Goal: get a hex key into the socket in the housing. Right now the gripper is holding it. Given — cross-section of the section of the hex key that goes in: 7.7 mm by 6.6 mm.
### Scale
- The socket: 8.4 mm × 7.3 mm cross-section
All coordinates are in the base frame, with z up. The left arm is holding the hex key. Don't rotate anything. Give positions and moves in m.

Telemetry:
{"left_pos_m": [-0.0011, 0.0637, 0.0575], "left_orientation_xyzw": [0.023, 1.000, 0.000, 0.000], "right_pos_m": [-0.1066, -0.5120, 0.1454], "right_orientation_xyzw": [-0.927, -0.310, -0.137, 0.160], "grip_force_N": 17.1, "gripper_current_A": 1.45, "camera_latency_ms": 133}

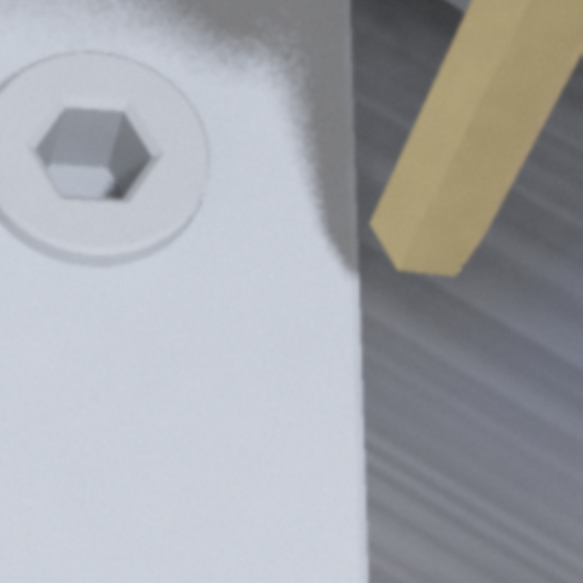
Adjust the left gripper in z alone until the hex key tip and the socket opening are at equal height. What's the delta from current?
[0.0000, 0.0000, -0.0081]
